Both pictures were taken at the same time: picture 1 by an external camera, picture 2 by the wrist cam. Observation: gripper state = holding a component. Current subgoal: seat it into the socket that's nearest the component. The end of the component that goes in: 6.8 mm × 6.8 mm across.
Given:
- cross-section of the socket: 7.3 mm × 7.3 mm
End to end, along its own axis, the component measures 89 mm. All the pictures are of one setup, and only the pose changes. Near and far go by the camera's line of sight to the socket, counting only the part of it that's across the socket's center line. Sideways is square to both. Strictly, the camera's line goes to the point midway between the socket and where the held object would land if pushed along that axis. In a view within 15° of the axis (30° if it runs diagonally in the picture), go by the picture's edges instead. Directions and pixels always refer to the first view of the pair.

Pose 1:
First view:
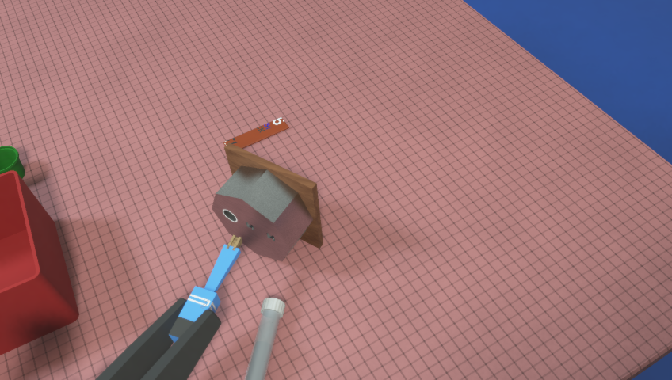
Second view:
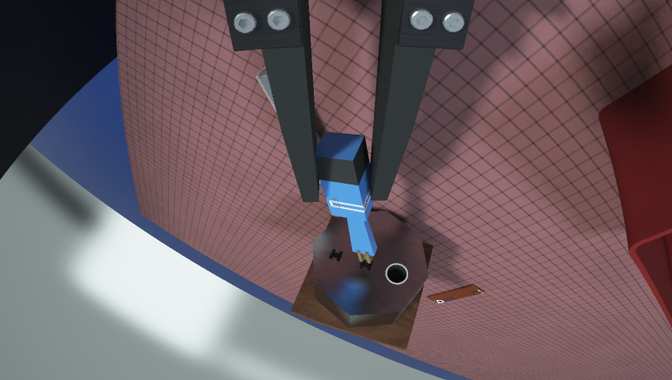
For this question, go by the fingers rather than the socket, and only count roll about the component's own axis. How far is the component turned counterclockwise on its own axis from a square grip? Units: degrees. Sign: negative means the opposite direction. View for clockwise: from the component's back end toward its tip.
-22

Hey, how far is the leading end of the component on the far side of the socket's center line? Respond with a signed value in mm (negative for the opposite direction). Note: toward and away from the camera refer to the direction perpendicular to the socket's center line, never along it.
-2
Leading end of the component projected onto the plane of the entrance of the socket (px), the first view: (249, 224)
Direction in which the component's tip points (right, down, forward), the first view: [0.34, -0.76, 0.55]

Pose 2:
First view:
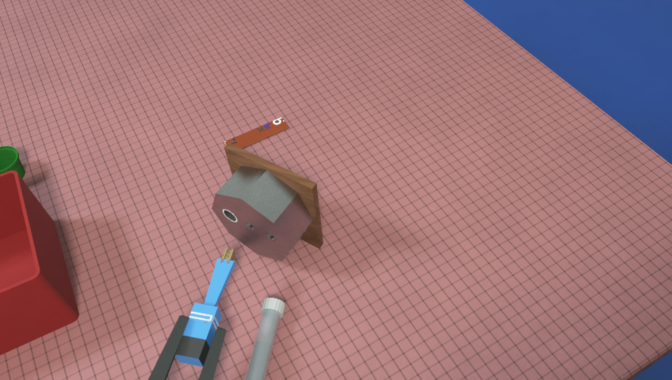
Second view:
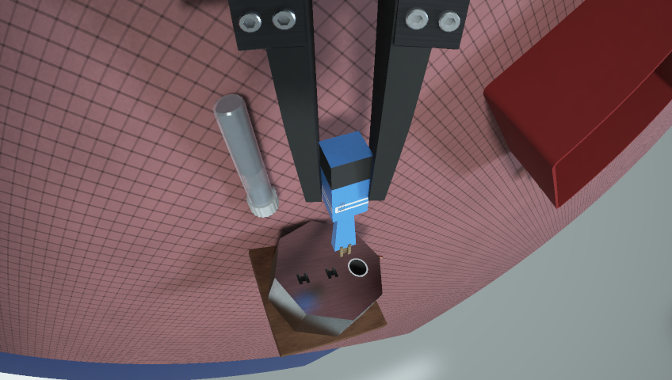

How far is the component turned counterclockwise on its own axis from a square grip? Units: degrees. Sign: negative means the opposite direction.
20

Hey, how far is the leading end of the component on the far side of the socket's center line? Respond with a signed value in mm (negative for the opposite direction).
1
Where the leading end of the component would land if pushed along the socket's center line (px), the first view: (250, 227)
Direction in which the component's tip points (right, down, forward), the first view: [0.21, -0.77, 0.60]

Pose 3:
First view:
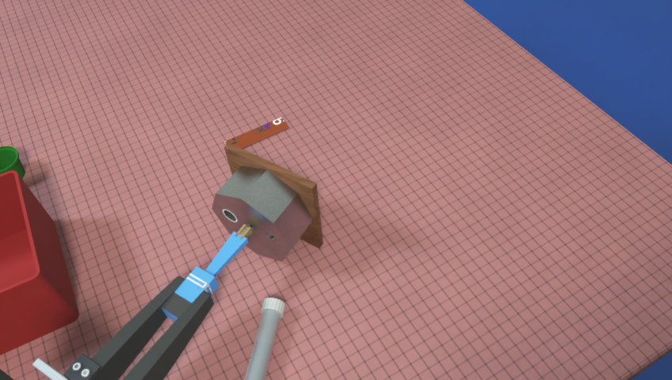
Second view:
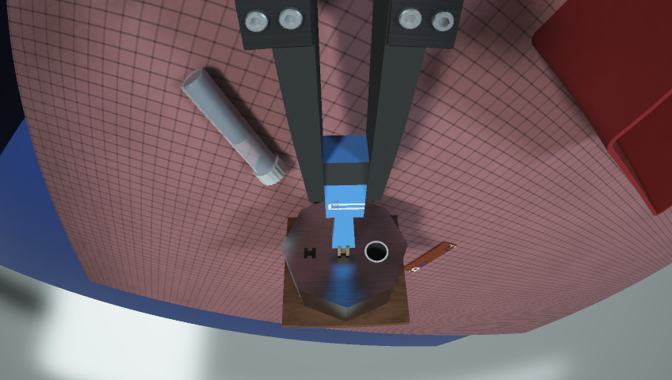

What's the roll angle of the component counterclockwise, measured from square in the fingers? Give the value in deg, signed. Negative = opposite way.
0

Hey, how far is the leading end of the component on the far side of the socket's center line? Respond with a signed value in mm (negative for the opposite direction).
0
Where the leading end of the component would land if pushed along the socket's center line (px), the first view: (250, 226)
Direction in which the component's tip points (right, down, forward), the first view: [0.53, -0.68, 0.51]

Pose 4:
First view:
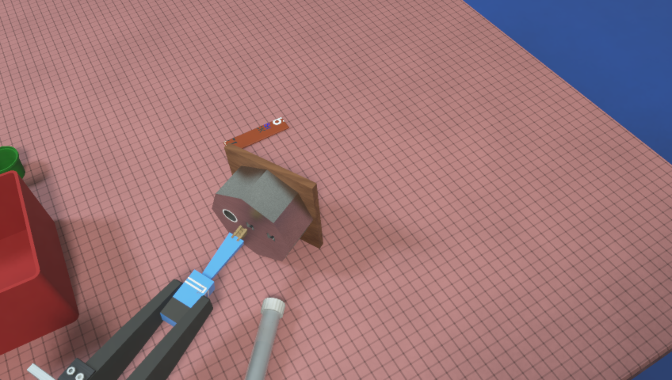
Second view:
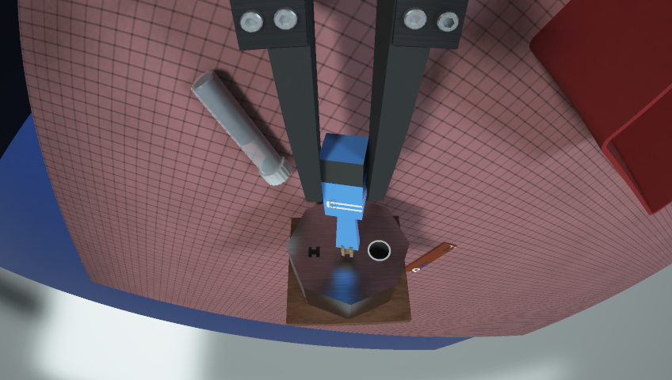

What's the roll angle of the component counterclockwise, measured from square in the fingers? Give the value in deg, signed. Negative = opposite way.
-13

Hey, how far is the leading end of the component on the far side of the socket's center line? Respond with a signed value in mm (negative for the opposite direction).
-3
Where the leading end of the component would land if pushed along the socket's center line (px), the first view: (248, 223)
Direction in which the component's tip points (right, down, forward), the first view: [0.49, -0.70, 0.52]

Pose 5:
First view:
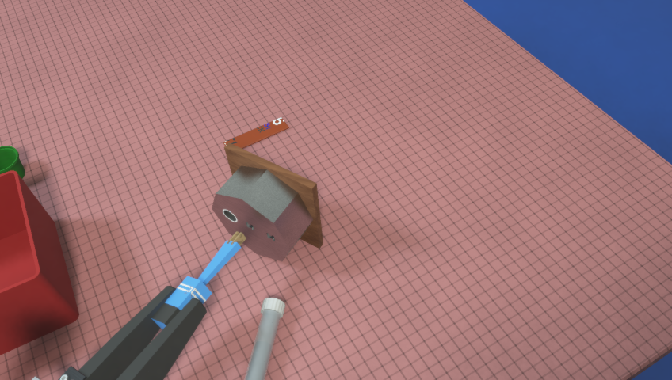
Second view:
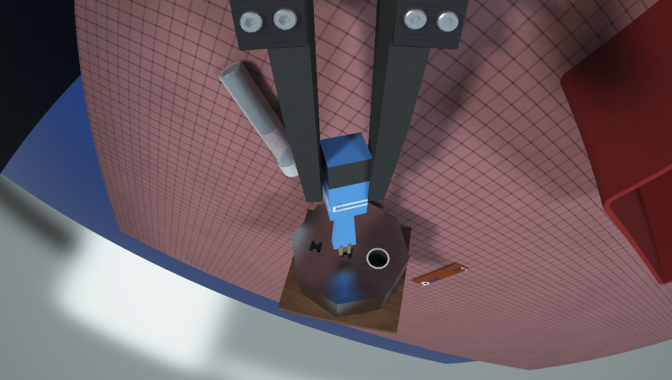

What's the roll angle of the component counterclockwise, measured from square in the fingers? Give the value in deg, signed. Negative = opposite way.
13

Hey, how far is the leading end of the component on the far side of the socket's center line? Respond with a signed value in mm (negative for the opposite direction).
-4
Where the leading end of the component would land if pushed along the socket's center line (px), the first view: (250, 224)
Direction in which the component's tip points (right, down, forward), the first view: [0.53, -0.68, 0.51]
